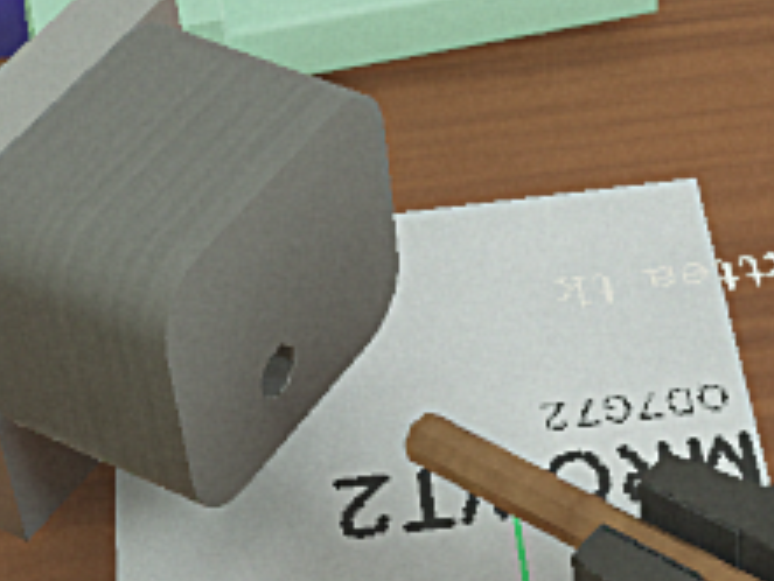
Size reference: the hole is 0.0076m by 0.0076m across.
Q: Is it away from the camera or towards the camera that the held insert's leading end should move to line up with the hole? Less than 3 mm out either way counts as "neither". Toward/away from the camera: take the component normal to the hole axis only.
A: neither
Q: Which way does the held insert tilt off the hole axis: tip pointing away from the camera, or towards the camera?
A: Away
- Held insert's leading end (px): [421, 436]
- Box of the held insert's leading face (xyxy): [402, 411, 439, 460]
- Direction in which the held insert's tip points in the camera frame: [-0.72, -0.36, 0.59]
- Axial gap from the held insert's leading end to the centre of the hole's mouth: 23 mm
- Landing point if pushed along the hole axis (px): [279, 377]
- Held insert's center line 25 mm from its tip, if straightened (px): [581, 502]
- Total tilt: 12 deg
